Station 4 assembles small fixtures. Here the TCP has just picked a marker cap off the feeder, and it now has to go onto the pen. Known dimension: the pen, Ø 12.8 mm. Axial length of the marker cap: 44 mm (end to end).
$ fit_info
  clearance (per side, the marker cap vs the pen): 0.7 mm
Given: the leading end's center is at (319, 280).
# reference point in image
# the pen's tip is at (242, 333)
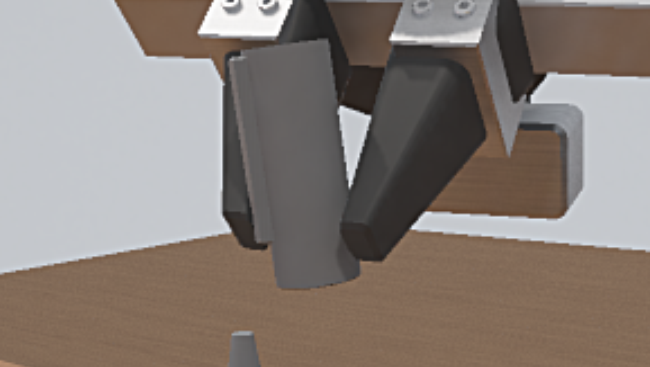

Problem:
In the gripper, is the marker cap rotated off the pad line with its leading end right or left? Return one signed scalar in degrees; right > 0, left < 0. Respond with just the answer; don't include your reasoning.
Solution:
9
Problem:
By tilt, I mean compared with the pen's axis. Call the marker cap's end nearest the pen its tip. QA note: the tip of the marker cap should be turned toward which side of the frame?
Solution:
Left
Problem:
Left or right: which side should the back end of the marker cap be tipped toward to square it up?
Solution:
Right
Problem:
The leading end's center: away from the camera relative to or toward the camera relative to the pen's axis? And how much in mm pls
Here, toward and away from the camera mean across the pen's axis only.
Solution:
13.4 mm away
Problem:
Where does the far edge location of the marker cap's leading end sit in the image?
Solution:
(317, 274)
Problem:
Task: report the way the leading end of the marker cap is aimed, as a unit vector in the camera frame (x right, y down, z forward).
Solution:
[0.14, 0.98, 0.15]
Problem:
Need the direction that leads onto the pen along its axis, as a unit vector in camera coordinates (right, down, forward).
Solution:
[0.04, 0.99, 0.17]
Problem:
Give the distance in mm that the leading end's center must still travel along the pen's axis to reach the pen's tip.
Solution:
6.3 mm
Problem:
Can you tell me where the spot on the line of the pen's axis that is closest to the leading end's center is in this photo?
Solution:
(240, 298)
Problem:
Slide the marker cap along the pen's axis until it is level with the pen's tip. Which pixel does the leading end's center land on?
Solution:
(320, 313)
